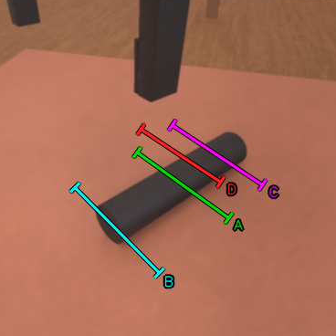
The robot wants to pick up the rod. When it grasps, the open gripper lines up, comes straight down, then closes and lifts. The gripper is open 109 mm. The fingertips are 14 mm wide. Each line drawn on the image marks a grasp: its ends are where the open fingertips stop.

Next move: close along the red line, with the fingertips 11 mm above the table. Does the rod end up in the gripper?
Yes.
